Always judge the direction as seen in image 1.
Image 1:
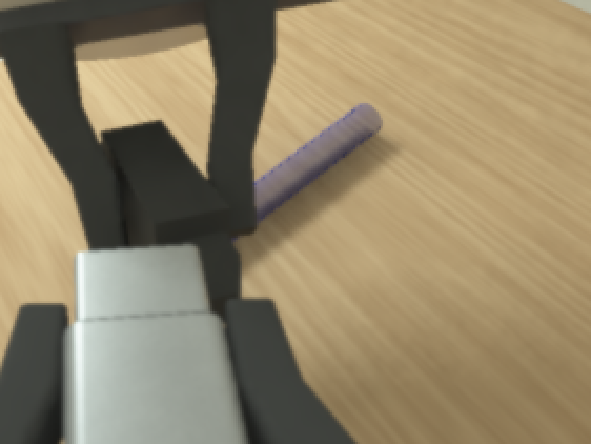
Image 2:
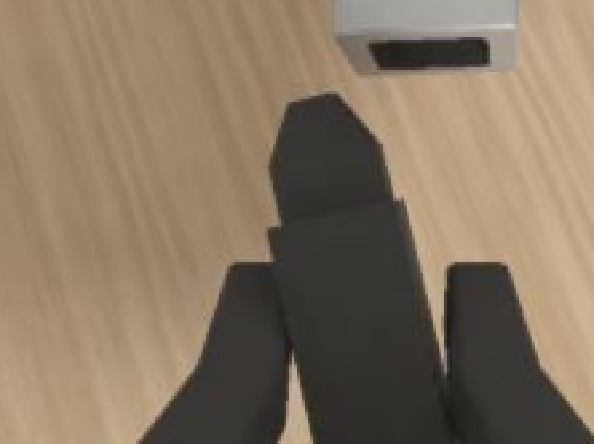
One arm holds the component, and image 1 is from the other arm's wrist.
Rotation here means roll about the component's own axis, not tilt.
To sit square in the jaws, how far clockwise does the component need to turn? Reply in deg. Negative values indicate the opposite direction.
-5
